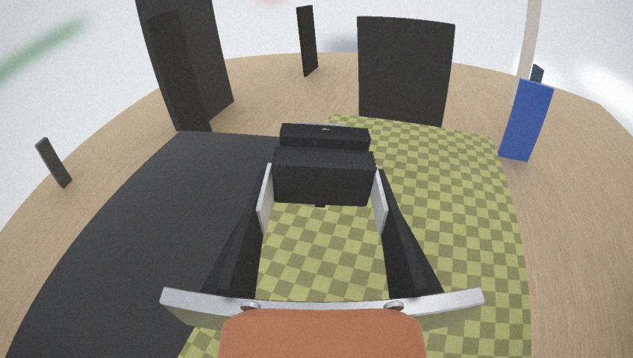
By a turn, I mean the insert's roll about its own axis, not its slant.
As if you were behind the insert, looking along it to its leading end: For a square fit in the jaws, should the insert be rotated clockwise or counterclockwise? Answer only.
counterclockwise
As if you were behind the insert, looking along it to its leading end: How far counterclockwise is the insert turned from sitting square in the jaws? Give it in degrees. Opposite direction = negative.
-4
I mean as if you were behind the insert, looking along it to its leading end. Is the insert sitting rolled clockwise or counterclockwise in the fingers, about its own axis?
clockwise
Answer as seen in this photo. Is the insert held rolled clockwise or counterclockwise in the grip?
clockwise
